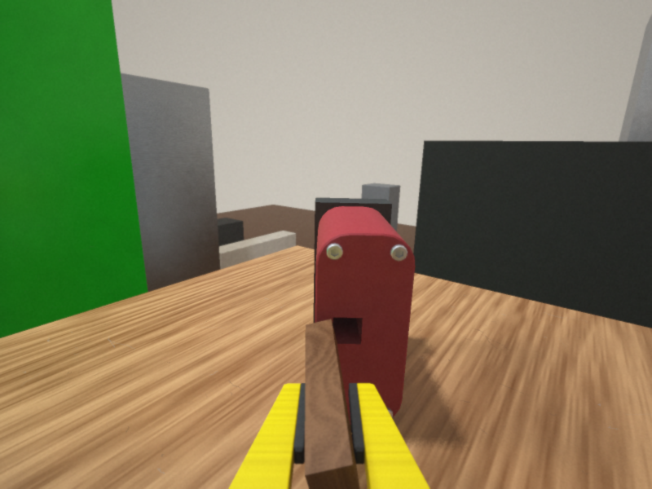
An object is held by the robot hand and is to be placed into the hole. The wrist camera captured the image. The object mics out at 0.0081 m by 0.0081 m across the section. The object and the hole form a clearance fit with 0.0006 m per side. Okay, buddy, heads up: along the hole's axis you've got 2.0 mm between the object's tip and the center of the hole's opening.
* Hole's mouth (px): (347, 330)
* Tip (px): (321, 333)
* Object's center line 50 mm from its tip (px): (333, 484)
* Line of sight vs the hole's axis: 30 deg
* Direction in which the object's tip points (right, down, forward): [-0.06, -0.27, 0.96]
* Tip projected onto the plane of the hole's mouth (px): (321, 330)
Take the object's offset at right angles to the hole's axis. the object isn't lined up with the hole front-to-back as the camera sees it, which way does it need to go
back, away from the camera
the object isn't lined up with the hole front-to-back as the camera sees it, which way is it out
forward, toward the camera
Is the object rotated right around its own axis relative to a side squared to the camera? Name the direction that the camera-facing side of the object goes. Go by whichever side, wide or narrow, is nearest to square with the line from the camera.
No
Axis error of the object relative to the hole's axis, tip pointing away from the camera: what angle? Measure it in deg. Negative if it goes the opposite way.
0
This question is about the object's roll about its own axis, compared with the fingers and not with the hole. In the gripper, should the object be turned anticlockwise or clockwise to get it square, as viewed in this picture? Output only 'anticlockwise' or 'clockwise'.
clockwise
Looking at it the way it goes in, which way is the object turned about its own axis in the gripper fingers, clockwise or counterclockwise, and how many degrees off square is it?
12° counterclockwise
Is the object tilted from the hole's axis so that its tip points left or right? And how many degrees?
Left, 3 deg
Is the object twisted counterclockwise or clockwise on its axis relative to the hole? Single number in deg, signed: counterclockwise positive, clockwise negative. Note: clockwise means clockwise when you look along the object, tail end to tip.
14
